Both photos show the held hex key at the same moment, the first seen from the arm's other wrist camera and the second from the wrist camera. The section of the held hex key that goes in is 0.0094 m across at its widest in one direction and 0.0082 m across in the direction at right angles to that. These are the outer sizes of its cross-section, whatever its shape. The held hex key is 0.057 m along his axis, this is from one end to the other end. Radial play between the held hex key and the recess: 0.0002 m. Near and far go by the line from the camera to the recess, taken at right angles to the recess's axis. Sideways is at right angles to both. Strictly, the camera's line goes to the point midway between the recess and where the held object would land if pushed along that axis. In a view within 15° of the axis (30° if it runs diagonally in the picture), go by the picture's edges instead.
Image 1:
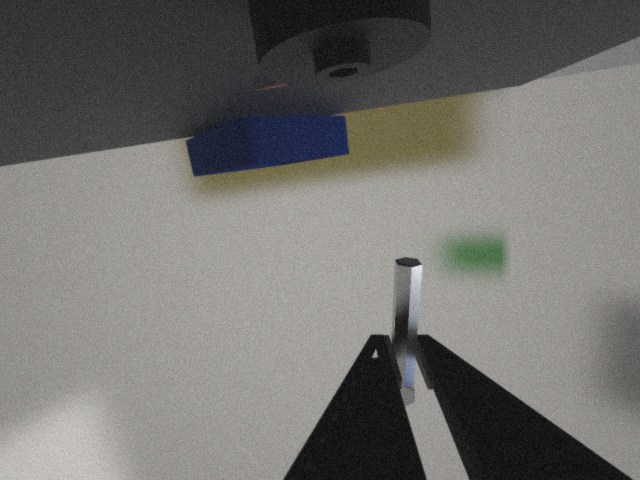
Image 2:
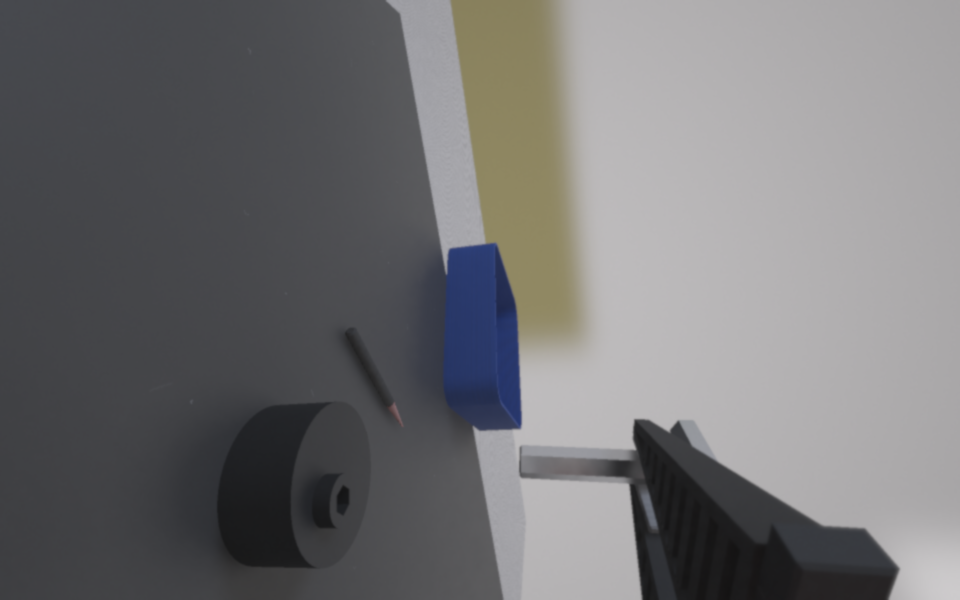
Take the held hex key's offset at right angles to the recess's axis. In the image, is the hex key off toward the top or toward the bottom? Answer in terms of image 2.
Top

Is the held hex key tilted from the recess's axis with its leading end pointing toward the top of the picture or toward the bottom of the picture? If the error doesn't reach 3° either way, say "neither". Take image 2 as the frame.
Up

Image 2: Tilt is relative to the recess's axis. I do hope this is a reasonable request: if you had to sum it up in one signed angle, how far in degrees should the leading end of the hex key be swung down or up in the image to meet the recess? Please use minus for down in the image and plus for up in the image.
-3.7°

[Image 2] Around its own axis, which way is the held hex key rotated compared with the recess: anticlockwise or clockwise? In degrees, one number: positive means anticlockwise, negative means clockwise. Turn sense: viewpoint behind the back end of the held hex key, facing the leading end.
-2.1

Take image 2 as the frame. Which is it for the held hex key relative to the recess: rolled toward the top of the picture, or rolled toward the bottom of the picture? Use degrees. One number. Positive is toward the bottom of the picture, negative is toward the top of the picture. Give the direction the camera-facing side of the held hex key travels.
-2.1

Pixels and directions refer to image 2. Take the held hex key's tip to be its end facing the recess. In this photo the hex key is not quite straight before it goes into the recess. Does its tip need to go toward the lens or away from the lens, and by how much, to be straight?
Away from the lens, 5.7°

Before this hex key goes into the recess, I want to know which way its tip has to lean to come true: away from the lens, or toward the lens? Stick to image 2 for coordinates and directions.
Away from the lens

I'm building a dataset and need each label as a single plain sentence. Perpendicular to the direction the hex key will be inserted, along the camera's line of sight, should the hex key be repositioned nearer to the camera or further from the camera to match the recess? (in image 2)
It should be repositioned further from the camera.

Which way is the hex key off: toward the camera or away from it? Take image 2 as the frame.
Toward the camera, 11 mm.

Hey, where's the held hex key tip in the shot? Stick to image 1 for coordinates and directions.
[408, 260]

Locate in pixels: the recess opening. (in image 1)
[343, 72]

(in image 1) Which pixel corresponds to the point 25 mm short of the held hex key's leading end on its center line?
[404, 325]

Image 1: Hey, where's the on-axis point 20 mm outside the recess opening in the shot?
[350, 141]

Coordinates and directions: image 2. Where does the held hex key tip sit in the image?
[519, 461]

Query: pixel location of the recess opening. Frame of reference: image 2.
[343, 500]

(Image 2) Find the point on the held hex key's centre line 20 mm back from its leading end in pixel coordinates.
[588, 464]

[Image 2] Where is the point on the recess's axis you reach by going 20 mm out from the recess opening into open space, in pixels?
[399, 499]

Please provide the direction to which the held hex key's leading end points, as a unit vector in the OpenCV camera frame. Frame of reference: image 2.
[-0.99, 0.00, 0.12]

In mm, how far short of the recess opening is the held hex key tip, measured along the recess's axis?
62 mm

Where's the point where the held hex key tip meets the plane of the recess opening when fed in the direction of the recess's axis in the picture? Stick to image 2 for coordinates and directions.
[330, 466]

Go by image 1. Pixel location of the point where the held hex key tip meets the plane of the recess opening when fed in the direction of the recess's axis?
[393, 63]
